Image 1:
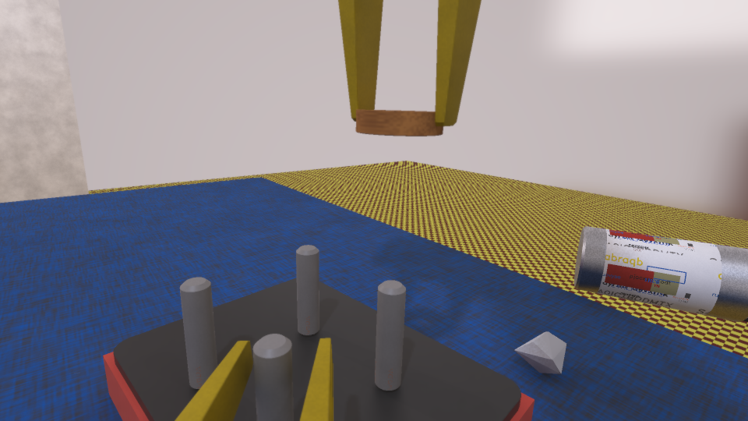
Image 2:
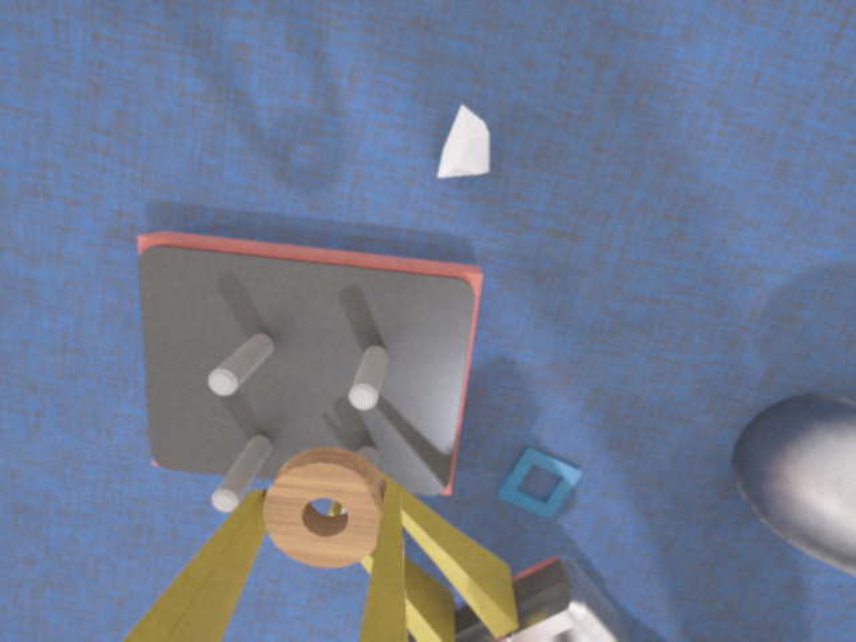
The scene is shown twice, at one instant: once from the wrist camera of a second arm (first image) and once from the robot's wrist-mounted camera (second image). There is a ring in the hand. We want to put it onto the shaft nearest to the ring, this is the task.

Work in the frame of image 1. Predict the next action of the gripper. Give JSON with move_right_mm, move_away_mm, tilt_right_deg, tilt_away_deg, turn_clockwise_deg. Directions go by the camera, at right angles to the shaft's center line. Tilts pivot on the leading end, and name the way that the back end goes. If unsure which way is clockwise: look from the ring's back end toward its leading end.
{"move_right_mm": 0.0, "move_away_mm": -0.2, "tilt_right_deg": 0, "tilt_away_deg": 0, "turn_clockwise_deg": 0}
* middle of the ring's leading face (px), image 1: (398, 132)
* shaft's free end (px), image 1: (392, 284)
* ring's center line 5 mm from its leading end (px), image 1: (399, 119)
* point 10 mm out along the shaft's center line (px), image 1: (393, 262)
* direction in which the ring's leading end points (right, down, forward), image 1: [-0.02, 0.97, 0.24]
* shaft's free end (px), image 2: (362, 398)
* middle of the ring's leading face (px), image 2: (331, 497)
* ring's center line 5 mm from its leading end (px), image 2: (327, 509)
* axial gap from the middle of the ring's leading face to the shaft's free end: 64.1 mm
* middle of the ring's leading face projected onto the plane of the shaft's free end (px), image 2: (362, 398)
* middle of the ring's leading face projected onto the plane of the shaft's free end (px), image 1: (392, 284)
